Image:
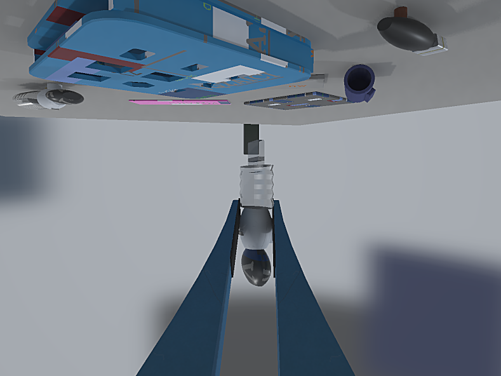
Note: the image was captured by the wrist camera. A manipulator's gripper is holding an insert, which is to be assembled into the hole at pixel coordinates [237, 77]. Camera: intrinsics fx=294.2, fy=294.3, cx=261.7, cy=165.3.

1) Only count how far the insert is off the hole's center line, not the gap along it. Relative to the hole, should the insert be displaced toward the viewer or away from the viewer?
Toward the viewer
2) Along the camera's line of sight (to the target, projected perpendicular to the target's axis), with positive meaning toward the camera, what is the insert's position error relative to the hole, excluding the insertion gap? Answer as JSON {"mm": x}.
{"mm": -11}
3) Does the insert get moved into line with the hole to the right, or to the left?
left
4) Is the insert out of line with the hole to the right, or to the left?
right
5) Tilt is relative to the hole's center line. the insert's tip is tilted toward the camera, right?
no
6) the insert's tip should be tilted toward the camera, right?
yes
